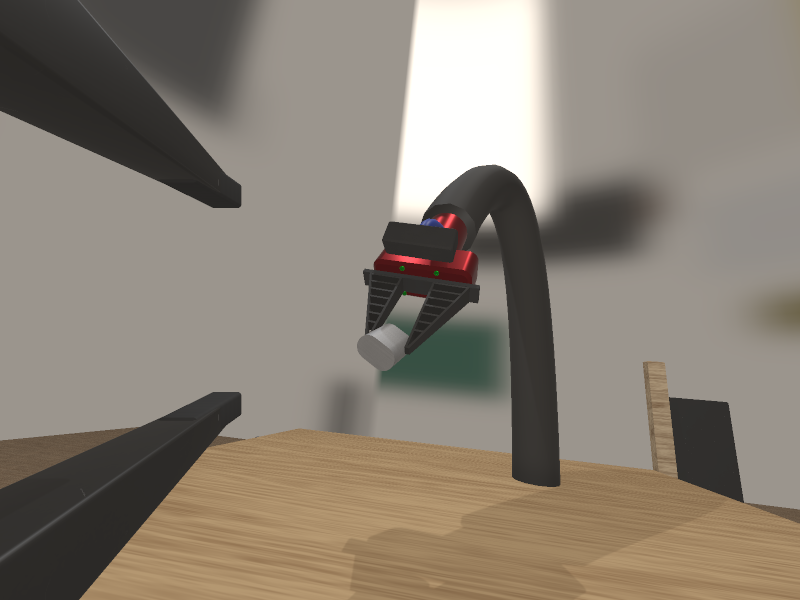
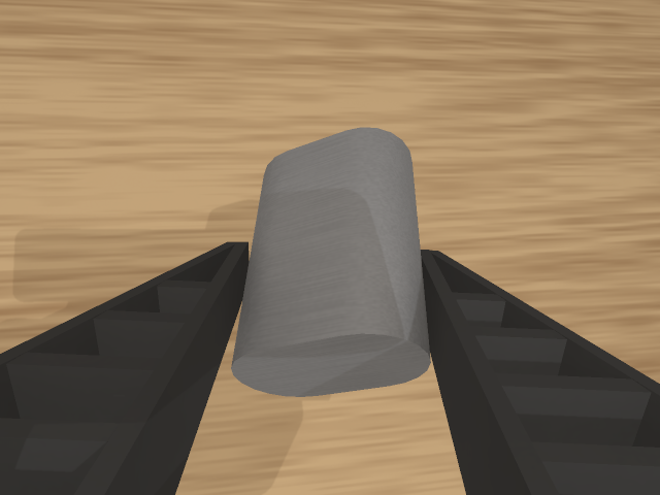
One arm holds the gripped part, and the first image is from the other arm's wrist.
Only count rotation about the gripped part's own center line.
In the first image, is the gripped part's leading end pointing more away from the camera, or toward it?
Toward

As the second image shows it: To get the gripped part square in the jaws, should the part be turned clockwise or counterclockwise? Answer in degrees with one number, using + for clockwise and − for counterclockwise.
27

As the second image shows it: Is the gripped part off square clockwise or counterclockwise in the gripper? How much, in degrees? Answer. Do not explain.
27° counterclockwise
